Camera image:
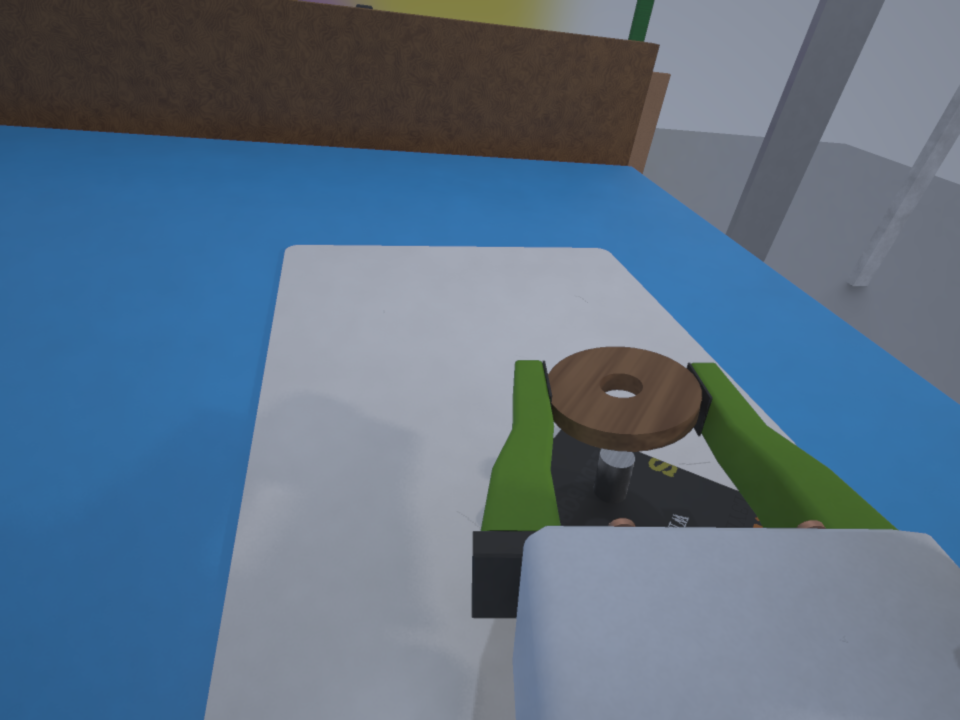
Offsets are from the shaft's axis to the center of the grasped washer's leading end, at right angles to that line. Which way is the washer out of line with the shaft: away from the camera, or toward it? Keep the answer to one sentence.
It is out of line toward the camera.
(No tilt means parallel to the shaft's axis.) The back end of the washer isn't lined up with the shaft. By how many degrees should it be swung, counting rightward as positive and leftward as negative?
+5°
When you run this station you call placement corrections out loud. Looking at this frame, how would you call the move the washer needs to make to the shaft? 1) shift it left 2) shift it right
2
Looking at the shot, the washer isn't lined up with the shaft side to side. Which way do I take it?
Right
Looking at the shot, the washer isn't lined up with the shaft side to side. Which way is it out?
Left
